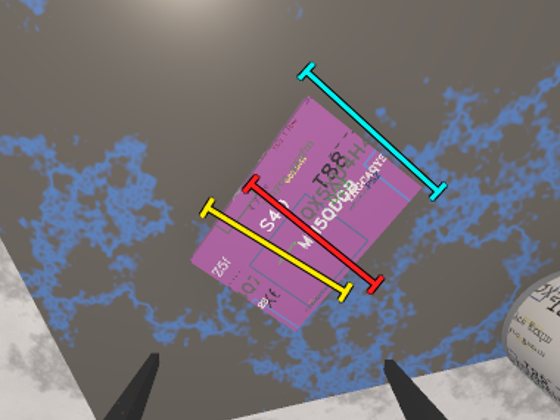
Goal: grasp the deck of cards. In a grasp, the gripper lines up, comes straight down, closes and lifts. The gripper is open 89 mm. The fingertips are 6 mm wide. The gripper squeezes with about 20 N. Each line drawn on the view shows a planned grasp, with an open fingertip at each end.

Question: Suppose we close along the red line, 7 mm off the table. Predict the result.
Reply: A finger hits the deck of cards on the way in.
